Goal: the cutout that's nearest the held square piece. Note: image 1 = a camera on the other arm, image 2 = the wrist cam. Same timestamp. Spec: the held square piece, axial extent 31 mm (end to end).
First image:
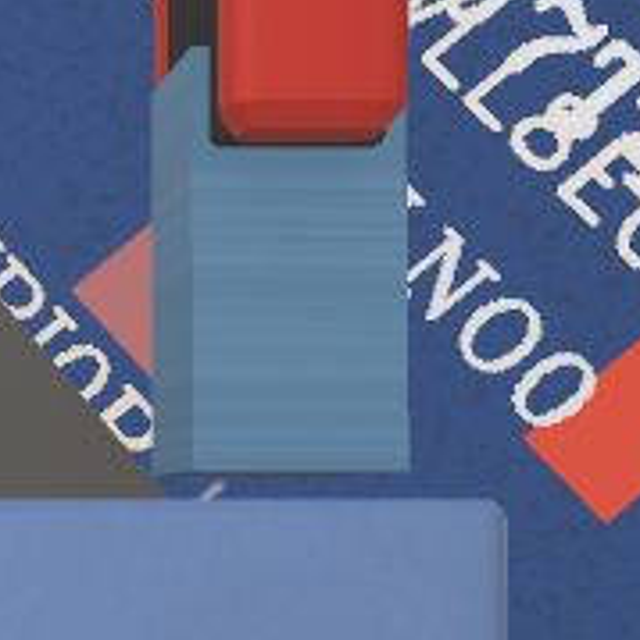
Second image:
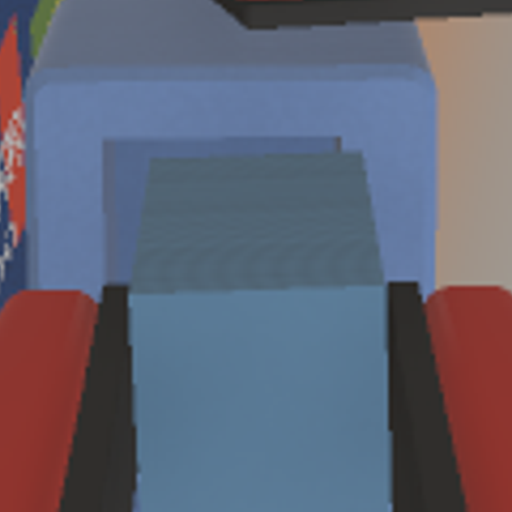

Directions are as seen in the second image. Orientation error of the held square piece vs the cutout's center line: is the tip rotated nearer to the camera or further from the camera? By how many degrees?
0°
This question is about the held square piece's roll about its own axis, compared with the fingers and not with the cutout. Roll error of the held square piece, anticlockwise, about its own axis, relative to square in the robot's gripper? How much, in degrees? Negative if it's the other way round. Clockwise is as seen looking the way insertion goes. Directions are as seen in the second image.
2
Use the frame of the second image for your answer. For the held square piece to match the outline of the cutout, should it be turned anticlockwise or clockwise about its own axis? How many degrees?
clockwise, 2°
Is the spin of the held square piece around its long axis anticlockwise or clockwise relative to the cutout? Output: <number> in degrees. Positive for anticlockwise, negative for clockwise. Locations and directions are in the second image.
2
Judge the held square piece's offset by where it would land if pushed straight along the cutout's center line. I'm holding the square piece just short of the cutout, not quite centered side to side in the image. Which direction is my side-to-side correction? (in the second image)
Leftward.
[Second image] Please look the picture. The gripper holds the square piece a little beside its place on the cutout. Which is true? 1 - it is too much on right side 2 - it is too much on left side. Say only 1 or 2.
1
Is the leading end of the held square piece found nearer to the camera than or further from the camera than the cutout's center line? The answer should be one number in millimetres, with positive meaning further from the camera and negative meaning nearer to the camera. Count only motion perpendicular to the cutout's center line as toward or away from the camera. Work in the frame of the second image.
-0.4
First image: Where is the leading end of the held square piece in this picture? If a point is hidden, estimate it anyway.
(274, 473)
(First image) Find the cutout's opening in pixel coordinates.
(262, 502)
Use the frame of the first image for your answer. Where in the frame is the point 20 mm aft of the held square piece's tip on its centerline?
(272, 218)
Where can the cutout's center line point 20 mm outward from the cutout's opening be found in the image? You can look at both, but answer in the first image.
(260, 251)
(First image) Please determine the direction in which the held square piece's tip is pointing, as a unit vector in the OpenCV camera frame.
[0.00, 1.00, -0.03]
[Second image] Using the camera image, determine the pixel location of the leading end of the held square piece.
(260, 256)
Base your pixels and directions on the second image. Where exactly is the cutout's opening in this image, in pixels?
(222, 251)
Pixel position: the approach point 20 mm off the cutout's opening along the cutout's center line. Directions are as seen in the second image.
(218, 341)
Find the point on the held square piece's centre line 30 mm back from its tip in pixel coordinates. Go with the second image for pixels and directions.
(261, 402)
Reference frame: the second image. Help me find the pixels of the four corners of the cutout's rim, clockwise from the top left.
(101, 138), (341, 136), (340, 362), (107, 364)
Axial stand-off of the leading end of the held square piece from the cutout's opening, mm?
2.2 mm
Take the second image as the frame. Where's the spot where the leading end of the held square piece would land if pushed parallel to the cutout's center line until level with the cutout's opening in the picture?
(260, 247)
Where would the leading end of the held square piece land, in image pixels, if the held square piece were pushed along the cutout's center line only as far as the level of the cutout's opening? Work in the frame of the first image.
(274, 501)
